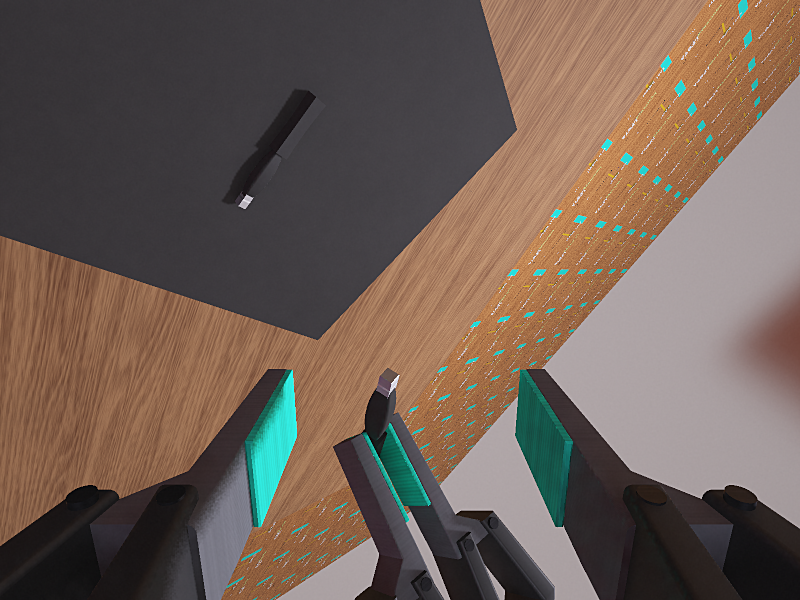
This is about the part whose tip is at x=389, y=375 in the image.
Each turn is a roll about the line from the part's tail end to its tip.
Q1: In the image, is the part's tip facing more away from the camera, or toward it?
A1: Toward

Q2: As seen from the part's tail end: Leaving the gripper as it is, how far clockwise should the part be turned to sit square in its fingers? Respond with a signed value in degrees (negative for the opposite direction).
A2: -19
